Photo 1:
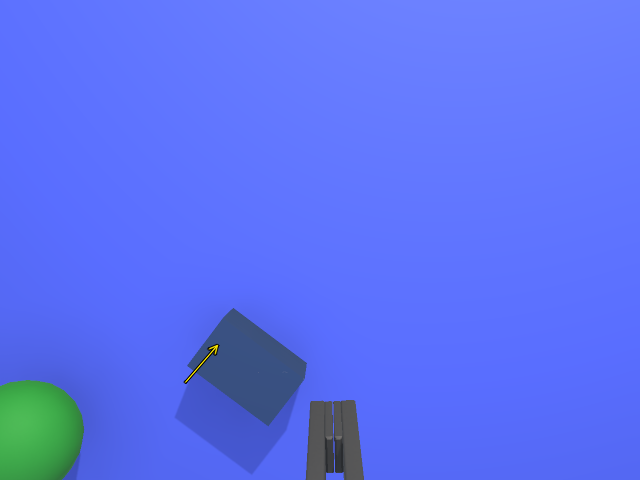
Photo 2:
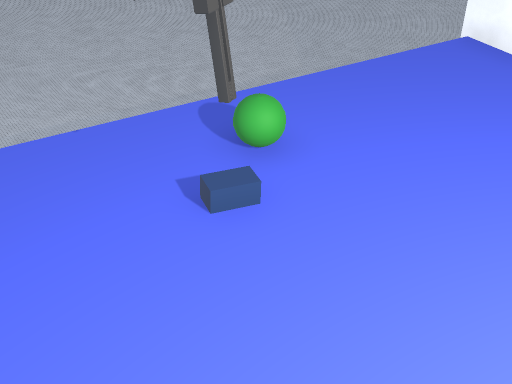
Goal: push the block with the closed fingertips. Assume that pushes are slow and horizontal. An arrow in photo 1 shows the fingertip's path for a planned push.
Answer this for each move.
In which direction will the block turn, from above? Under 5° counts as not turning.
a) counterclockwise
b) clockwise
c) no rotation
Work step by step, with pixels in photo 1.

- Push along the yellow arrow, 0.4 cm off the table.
Center of mass: [249, 364]
Path: [185, 382] to [217, 345]
Looking along the push, its line passes 1.8 cm left of the center of mass.
Pushing on the left turns it clockwise.
Answer: b
